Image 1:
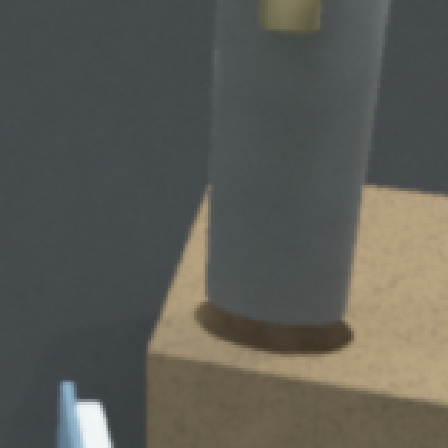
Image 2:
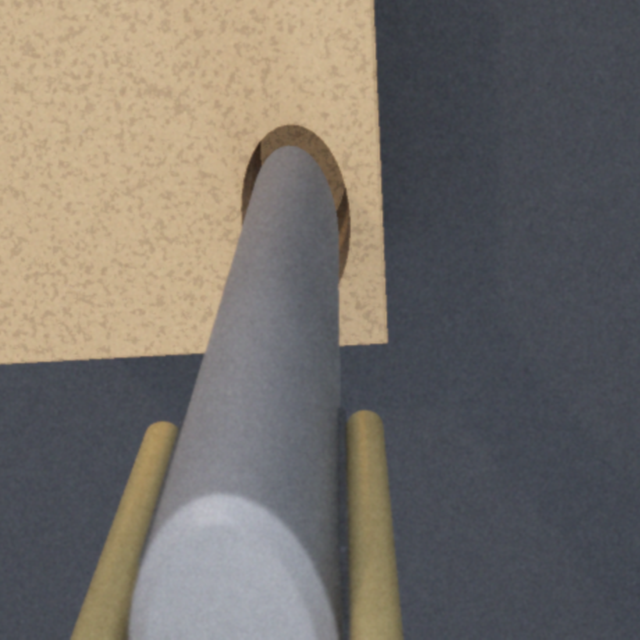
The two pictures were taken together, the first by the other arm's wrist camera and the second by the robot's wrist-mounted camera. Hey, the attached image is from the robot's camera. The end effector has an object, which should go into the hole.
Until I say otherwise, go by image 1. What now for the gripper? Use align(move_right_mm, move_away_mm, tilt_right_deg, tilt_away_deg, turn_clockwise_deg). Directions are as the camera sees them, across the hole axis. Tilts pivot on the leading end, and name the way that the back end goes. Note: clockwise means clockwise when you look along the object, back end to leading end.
align(0.0, 0.0, 0, 0, 0)
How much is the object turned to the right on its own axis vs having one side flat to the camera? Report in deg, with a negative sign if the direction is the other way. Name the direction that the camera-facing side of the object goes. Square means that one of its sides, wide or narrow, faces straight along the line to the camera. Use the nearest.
-5
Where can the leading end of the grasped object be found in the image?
(274, 305)
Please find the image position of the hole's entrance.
(272, 324)
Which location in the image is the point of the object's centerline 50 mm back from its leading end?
(292, 89)
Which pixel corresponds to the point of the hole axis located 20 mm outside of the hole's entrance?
(279, 246)
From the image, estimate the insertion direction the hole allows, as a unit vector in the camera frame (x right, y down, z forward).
[0.07, 0.82, 0.56]
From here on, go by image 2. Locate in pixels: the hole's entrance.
(296, 221)
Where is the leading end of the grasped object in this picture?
(294, 231)
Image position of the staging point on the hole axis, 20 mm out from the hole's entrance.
(290, 263)
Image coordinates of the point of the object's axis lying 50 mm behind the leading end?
(276, 374)
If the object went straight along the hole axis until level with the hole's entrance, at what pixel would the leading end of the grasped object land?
(296, 221)
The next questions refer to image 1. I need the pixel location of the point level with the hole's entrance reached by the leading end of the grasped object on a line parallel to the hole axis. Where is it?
(272, 324)
